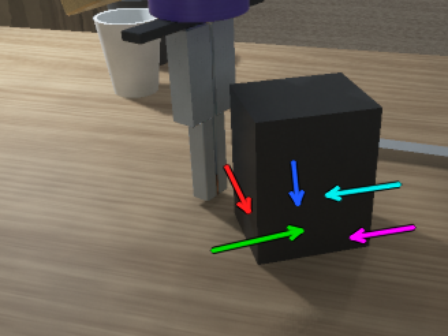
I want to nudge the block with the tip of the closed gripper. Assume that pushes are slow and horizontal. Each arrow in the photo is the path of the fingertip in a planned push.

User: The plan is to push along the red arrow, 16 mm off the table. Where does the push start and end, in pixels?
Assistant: From (226, 166) to (248, 211)

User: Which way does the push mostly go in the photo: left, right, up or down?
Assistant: down

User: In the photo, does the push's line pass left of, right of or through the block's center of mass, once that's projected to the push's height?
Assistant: Left of it

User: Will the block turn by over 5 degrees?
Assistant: Yes.
